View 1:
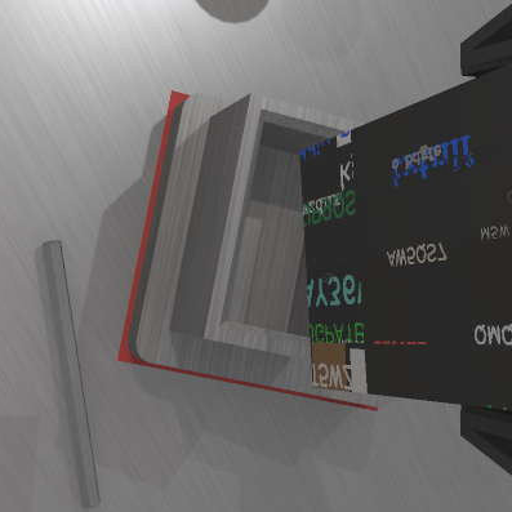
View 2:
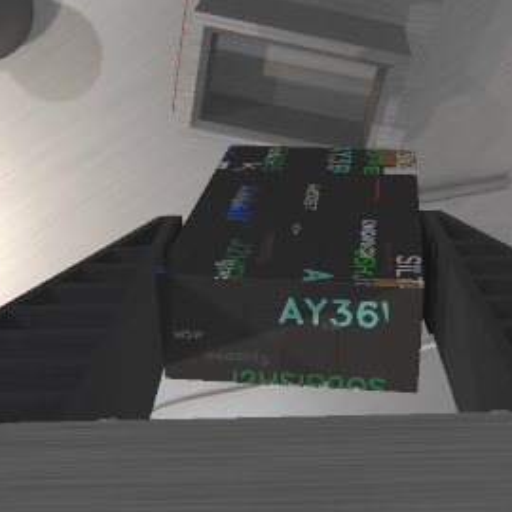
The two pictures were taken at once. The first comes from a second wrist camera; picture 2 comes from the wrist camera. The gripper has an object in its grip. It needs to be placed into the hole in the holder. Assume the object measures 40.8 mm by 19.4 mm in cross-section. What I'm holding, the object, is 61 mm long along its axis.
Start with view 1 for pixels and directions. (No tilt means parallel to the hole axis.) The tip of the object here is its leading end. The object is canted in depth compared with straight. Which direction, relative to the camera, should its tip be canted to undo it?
Away from the camera
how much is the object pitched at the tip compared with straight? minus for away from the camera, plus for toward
+6°
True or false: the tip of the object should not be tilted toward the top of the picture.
False
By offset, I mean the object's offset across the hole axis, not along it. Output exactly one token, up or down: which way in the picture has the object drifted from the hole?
down
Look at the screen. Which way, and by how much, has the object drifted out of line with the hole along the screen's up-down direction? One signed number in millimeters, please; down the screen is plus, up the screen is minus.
+8.1 mm
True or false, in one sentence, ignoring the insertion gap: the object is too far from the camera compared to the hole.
False, it is not too far from the camera.
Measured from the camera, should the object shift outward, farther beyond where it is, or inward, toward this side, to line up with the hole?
Outward
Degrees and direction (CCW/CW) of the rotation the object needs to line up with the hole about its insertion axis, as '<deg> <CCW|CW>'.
12 CW
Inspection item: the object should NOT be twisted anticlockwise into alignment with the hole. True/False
True
